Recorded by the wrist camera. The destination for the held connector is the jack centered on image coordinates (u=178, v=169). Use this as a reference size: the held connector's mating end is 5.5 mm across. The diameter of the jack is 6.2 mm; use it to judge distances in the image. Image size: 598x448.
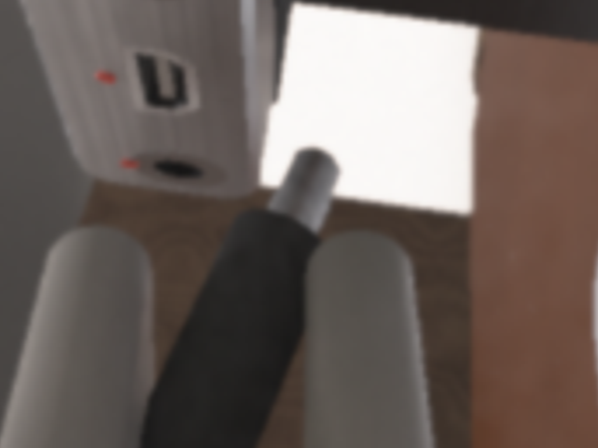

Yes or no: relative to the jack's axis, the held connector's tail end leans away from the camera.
No

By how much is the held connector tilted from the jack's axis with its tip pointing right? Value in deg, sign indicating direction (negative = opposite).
15

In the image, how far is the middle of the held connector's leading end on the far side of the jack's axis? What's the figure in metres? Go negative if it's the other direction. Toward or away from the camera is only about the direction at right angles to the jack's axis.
-0.0194

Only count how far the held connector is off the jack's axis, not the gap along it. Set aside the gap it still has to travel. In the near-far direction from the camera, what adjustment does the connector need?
Move it farther from the camera.
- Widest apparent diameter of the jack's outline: 52 px
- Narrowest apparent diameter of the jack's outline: 17 px
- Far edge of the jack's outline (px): [178, 177]
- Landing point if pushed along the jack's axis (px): [323, 133]
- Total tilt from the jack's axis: 21 degrees
